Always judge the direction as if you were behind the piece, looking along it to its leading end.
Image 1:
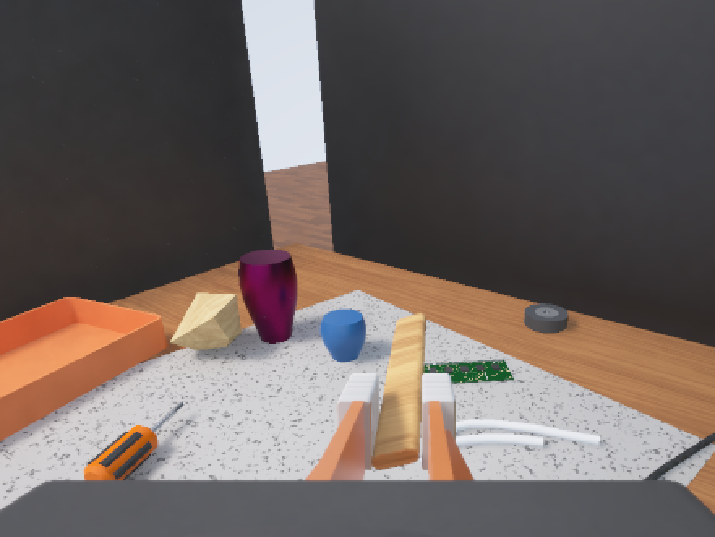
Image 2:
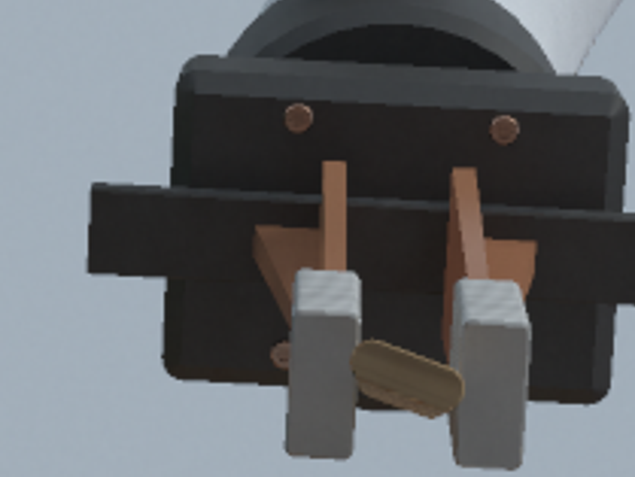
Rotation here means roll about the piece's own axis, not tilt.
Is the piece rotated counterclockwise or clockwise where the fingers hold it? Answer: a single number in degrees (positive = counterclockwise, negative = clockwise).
17

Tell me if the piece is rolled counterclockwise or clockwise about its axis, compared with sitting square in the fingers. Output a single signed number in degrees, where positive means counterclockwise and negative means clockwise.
17
